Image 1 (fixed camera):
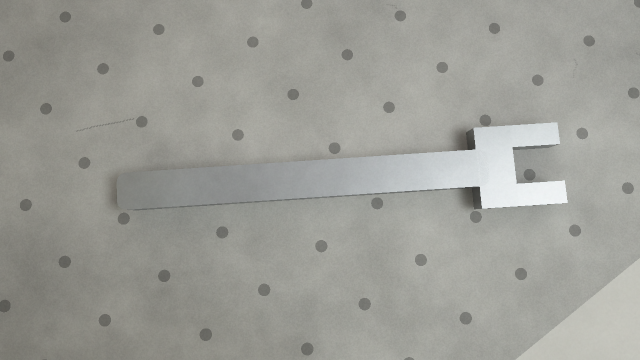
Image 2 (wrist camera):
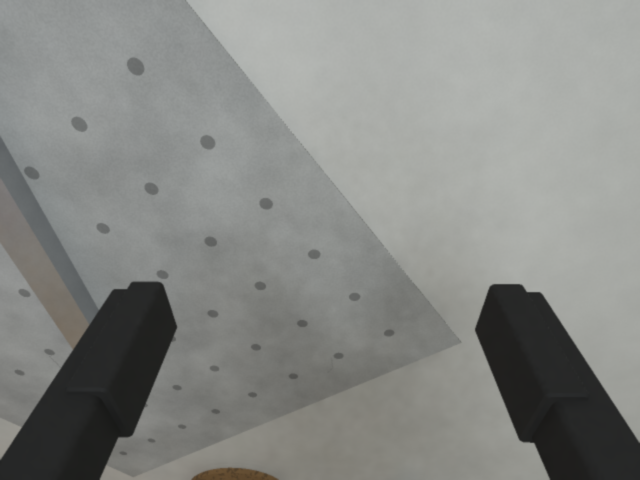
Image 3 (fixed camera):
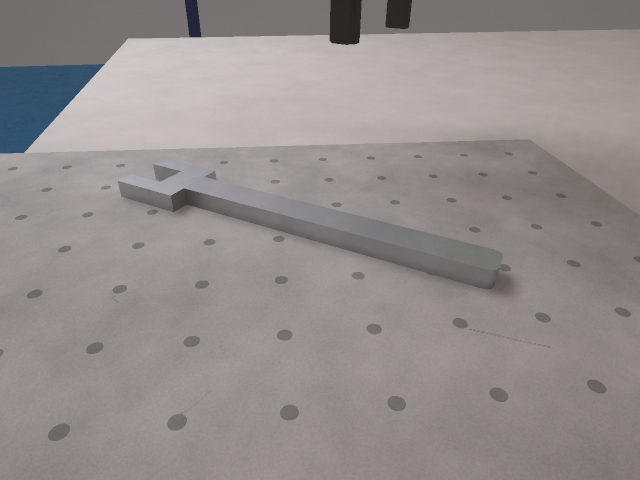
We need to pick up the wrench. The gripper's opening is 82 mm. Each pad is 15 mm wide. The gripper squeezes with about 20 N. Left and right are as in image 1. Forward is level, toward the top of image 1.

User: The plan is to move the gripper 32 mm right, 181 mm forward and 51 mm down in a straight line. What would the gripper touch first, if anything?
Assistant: Nothing
